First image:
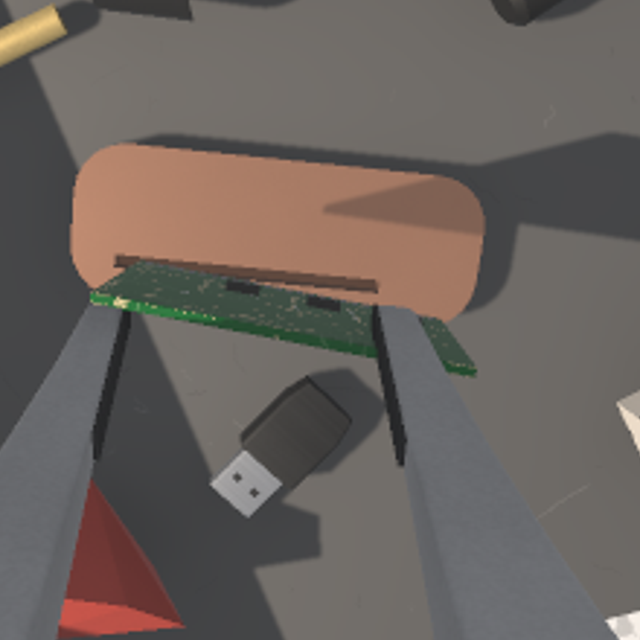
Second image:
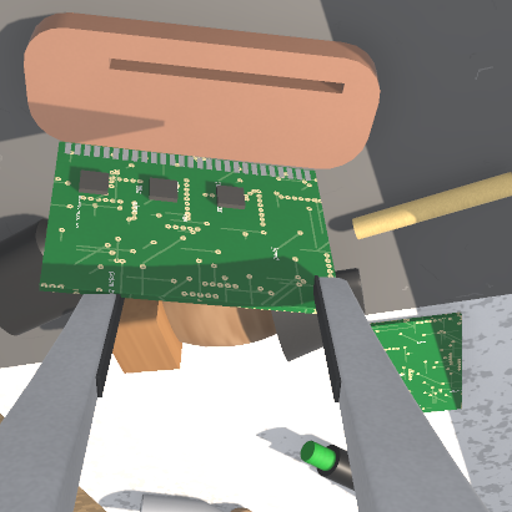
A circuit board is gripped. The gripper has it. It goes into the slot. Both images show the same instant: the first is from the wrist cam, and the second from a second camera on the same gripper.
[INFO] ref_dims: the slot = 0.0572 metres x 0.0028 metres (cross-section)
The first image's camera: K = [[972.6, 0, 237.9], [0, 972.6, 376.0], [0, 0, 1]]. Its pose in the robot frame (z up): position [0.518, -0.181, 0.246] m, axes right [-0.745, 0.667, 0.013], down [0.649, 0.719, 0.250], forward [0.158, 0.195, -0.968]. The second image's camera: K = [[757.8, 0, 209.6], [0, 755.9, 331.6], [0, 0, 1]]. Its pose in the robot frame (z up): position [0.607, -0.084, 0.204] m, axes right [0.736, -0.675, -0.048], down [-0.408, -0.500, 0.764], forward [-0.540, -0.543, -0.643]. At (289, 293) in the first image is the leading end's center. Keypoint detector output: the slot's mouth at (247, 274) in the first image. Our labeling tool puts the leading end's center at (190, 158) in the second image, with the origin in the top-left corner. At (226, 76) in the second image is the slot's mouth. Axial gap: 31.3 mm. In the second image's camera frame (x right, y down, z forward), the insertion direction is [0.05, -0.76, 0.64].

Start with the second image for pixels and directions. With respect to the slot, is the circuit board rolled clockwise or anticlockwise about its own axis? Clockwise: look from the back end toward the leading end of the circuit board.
clockwise
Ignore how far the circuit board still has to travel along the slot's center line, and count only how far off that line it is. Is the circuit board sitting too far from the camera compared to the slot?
Yes
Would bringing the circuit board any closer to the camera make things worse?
No
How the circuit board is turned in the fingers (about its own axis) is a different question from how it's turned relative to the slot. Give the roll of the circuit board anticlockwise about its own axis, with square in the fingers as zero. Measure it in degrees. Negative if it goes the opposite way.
-9.6
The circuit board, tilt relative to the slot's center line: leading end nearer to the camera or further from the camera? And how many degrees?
nearer, 0.9°
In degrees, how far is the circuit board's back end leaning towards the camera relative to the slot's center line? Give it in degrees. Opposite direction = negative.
-0.9
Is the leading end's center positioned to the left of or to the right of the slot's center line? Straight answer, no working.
left
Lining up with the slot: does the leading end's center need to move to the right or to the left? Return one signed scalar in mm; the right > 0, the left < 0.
7
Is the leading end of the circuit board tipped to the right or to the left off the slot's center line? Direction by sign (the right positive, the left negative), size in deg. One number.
-5.1
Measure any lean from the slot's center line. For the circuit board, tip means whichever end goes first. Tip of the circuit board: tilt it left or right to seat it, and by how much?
Right by 5.1°
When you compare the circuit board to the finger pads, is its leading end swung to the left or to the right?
left
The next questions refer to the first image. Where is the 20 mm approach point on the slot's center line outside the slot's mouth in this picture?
(249, 289)
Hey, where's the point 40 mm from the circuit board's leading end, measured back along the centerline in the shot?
(282, 333)
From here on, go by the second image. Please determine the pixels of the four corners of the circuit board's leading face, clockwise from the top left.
(63, 141), (311, 169), (309, 175), (62, 147)
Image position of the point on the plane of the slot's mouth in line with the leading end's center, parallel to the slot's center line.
(198, 79)
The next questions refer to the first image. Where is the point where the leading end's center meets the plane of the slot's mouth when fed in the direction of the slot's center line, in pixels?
(279, 268)
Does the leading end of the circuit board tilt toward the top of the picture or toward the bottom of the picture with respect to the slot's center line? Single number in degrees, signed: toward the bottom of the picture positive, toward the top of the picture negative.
1.3
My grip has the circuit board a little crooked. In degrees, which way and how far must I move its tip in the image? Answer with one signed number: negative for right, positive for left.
5.0°
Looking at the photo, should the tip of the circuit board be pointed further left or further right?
It should be pointed further left.
